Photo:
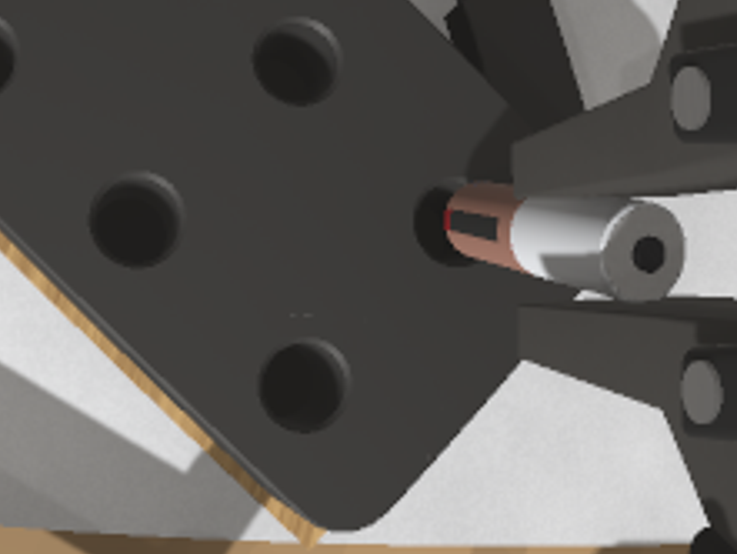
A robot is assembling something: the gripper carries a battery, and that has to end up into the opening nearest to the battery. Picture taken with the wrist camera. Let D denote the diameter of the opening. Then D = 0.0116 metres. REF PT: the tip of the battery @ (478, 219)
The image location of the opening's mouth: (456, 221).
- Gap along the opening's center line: 4.4 mm
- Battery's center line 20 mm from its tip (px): (542, 232)

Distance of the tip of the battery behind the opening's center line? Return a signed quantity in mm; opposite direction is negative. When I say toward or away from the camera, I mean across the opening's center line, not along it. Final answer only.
1.6

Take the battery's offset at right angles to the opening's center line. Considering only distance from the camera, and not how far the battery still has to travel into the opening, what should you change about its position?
Move it closer to the camera
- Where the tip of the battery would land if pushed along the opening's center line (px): (467, 223)
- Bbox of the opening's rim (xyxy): [418, 181, 493, 261]
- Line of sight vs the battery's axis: 23°
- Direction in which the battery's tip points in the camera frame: [-0.17, -0.14, 0.97]

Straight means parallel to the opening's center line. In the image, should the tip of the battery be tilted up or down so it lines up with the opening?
down

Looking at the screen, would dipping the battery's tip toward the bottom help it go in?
Yes
